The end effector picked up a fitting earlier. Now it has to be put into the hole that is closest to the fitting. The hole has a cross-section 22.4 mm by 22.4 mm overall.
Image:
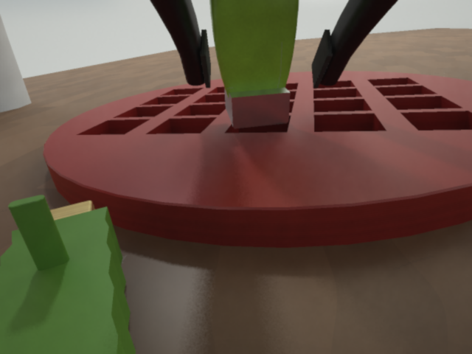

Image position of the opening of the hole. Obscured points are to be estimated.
[259, 123]

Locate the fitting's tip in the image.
[255, 116]

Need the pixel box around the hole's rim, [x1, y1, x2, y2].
[224, 115, 291, 133]

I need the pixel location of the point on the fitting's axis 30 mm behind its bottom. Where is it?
[254, 27]

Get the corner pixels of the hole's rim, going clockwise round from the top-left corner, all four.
[237, 116], [291, 115], [287, 132], [224, 133]

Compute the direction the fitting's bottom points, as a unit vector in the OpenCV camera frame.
[0.04, 0.85, 0.52]

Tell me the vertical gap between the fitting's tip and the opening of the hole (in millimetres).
3 mm

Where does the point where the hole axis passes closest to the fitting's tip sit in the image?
[259, 115]

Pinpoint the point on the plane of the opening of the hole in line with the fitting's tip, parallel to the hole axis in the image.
[255, 125]

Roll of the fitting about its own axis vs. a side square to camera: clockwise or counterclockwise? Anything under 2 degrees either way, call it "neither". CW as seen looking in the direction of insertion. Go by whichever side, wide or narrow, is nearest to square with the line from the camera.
counterclockwise

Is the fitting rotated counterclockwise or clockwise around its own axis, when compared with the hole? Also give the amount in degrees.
counterclockwise, 21.2 degrees

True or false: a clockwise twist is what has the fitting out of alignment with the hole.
False

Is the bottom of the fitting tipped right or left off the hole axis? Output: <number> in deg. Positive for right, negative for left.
-2.5

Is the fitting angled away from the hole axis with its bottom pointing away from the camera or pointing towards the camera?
away

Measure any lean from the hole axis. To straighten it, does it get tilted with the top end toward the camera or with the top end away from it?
Top away

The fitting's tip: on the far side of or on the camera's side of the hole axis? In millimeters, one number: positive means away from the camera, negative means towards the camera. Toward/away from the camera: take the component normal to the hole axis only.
-2
